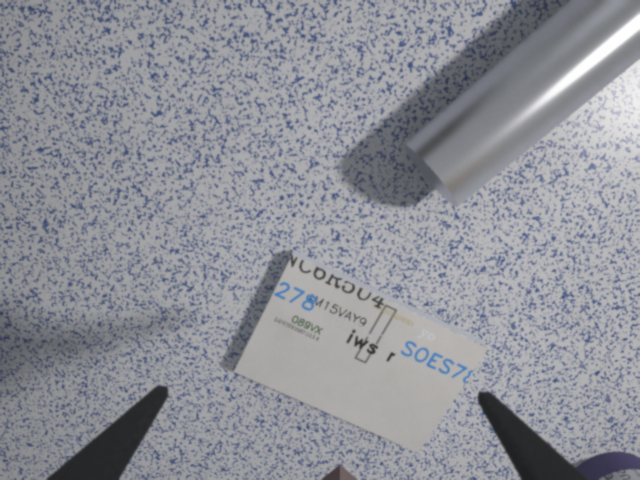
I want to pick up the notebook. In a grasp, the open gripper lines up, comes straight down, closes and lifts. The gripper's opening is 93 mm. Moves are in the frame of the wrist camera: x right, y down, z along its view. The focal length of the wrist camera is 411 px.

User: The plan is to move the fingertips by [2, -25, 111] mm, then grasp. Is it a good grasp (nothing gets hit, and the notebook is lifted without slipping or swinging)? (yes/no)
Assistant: no

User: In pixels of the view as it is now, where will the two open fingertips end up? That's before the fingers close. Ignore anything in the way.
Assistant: [242, 276] and [405, 278]

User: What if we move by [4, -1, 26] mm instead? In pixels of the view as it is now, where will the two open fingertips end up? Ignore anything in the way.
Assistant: [206, 363] and [462, 367]

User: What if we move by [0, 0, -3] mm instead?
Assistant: [164, 395] and [482, 401]
